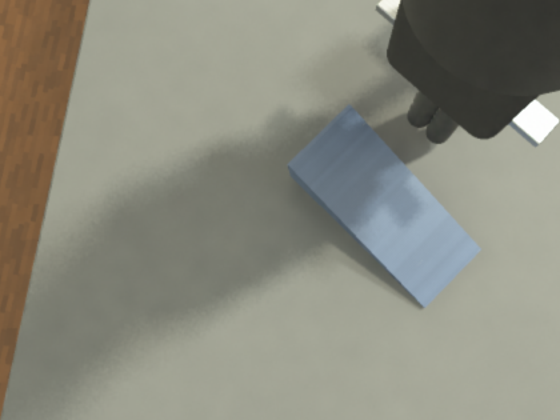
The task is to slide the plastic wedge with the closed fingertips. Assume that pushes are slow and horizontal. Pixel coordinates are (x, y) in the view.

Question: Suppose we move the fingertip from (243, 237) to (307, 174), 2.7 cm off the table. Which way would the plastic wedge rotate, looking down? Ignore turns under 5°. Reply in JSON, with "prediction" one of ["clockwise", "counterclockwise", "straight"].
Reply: {"prediction": "clockwise"}
